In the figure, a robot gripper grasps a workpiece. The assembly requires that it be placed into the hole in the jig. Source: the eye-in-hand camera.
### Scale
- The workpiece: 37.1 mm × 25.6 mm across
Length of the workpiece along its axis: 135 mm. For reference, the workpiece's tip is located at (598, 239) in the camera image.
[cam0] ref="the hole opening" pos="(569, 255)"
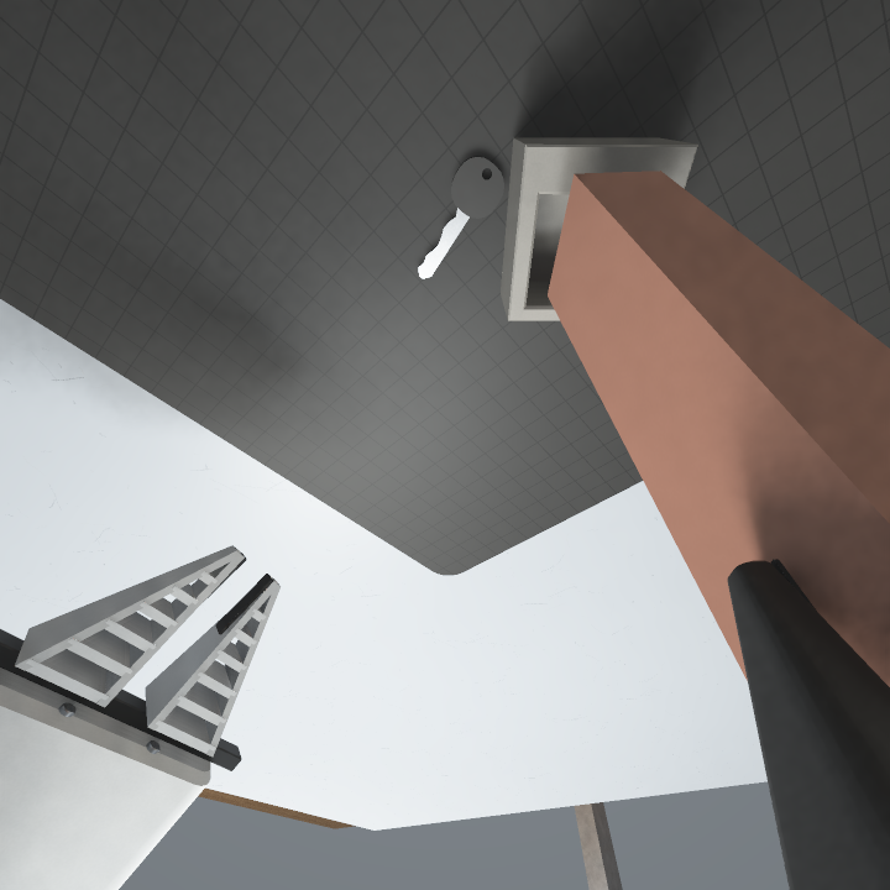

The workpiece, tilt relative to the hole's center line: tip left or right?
left
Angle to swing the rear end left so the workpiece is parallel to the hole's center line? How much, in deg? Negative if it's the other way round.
+7.5
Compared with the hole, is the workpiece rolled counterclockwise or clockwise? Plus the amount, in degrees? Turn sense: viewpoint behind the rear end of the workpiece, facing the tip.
0.0 degrees
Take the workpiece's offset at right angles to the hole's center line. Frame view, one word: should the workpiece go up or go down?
down
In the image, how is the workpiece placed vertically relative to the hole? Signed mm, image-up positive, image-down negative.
+11 mm
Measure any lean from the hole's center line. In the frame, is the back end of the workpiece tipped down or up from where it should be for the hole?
down
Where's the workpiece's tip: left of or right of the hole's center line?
right
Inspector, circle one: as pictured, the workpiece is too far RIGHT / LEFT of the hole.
Right
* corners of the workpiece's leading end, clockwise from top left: (574, 173), (661, 170), (617, 291), (547, 295)
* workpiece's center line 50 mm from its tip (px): (673, 334)
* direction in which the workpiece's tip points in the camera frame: [-0.13, -0.77, 0.63]
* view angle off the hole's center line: 21.0 degrees
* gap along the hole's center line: 24 mm
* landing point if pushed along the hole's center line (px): (579, 222)
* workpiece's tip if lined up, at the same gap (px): (586, 276)
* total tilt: 13.4 degrees
